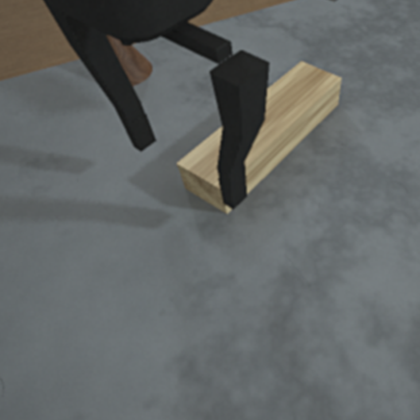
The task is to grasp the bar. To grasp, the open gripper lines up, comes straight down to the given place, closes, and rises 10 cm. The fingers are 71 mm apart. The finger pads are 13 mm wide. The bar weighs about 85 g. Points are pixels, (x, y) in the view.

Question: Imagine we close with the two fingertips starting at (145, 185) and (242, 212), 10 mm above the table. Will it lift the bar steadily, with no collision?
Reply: No
